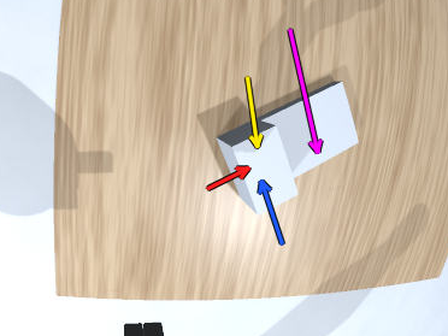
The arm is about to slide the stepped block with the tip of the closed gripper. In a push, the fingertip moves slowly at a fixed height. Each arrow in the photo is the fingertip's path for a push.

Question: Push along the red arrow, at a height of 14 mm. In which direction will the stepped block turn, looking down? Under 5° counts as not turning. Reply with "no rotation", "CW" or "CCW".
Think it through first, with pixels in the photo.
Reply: The push goes from (208, 188) to (248, 168).
In the photo, it goes mostly right.
The center of mass is at (281, 149).
The push's line passes through the center of mass.
Pushing right, through the center of mass, slides it with almost no turn.
Answer: no rotation
